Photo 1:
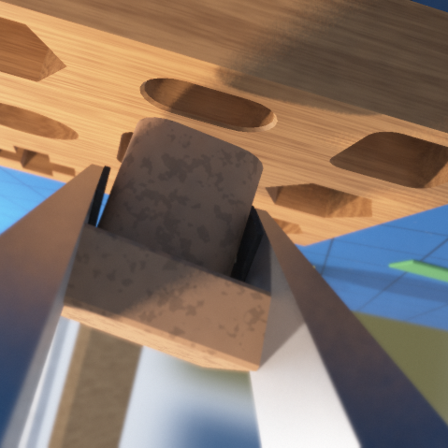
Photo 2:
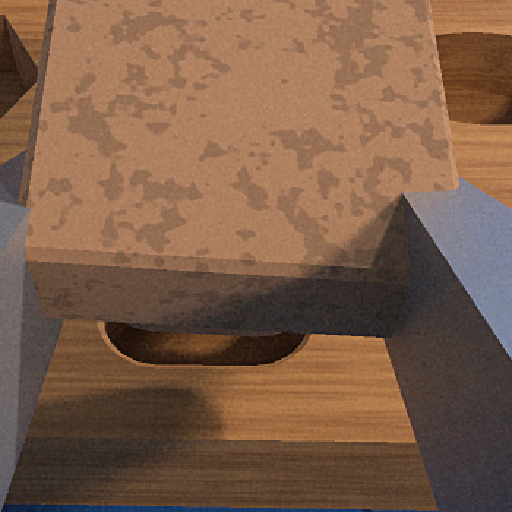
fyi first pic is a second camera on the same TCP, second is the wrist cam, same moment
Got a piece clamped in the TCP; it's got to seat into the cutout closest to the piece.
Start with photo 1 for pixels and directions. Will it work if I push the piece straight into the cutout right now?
Not yet. Tilt the piece's tail end 6 degrees to the right and 5 degrees further from the camera, pivoting on its leading end. Shift the piece 1.4 mm further from the camera. Then slide it straight in.
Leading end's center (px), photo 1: (199,148)
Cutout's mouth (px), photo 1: (208,107)
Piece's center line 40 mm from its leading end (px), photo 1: (145,304)
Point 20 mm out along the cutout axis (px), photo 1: (190,182)
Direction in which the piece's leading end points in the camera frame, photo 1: [0.32, -0.91, 0.27]
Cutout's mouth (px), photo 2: (205,309)
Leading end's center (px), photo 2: (204,279)
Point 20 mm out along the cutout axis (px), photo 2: (204,240)
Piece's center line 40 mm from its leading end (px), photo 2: (237,123)
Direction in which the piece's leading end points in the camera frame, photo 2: [-0.09, 0.57, 0.82]
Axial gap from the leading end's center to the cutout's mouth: 11.7 mm
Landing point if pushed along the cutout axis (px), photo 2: (205,317)
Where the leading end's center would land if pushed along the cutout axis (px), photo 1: (209,104)
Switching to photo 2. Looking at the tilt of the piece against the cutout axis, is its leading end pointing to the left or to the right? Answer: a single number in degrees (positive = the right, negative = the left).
-6
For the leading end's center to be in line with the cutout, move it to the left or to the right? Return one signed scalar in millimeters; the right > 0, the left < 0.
0.1
